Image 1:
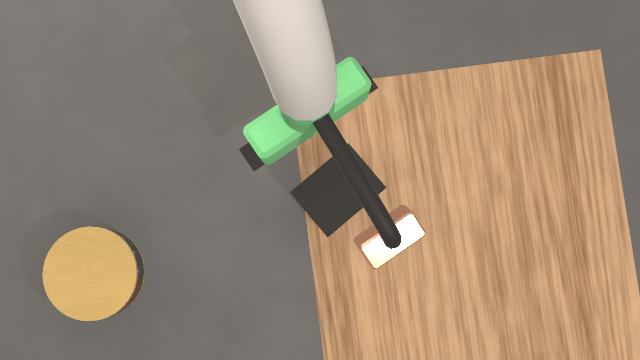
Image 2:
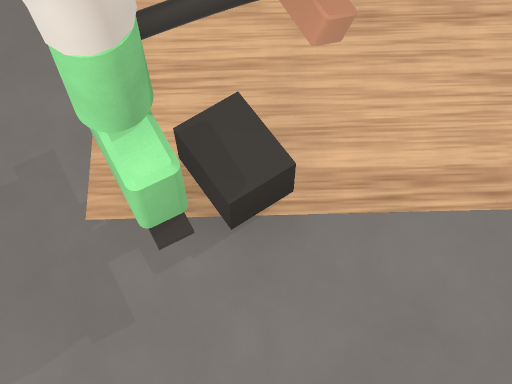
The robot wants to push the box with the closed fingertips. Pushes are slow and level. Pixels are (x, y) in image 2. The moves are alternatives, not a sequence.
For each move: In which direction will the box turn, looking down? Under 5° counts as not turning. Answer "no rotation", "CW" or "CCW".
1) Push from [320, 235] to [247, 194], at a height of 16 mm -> CW
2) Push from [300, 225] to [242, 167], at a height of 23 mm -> no rotation
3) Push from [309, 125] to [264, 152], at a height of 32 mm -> CW
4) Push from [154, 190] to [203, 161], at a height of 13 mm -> CW
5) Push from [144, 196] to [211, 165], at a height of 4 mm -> CW
